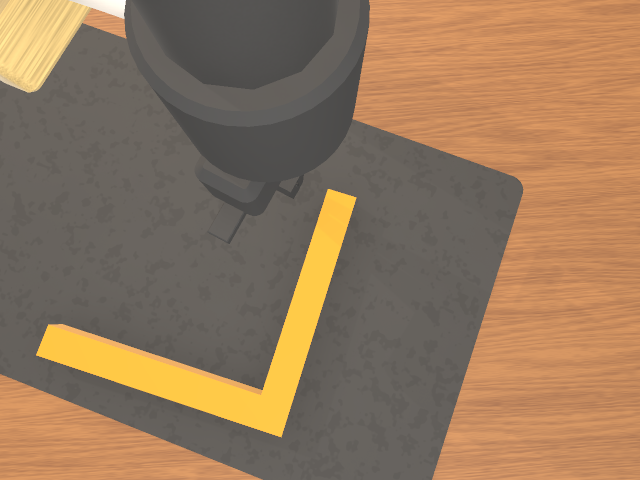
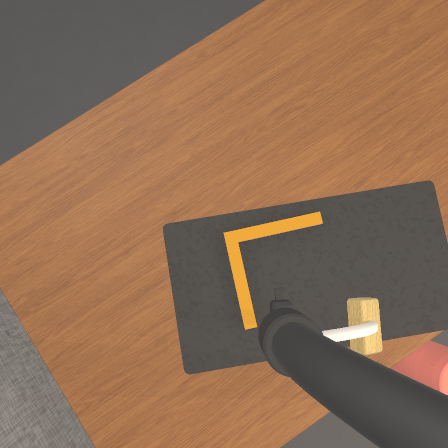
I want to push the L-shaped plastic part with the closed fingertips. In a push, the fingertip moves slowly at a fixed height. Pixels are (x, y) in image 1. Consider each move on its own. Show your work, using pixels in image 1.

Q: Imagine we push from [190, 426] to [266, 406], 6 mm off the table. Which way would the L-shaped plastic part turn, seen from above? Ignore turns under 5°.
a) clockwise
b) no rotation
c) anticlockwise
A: Center of mass: [234, 338]
Looking along the push, its line passes 47 mm right of the center of mass.
Pushing on the right turns it counterclockwise.
Answer: c

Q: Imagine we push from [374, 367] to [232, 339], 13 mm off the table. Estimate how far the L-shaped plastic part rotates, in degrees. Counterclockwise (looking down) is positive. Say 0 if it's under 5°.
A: Center of mass: [234, 338]
The line of the push goes through the center of mass.
That leaves almost no lever to turn it.
Answer: 0
